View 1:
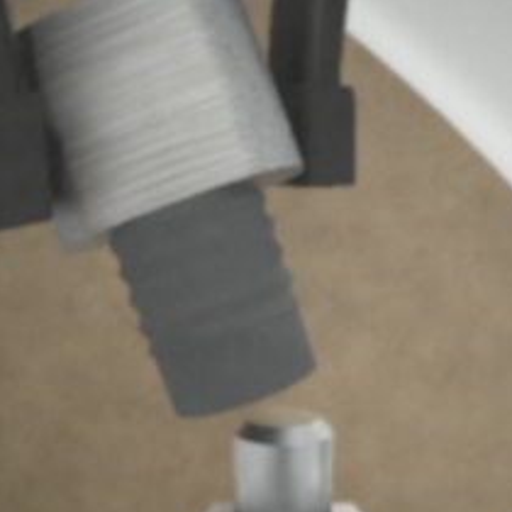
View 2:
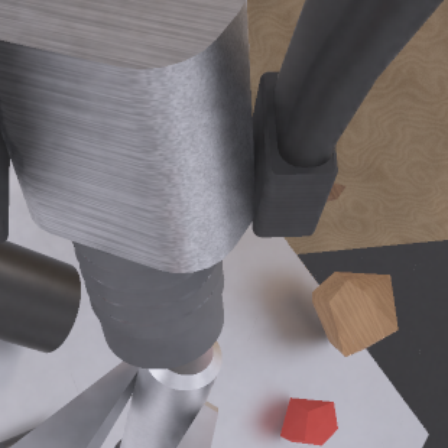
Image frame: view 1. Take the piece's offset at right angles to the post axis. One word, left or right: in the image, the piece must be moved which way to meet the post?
right
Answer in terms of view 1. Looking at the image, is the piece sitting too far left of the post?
Yes
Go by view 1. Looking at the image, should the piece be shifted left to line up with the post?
No
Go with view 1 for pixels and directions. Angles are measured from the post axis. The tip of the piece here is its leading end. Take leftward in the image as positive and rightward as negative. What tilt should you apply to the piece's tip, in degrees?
18.0°
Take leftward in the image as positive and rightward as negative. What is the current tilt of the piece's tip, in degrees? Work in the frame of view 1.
-18.0°
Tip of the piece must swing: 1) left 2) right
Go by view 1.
1
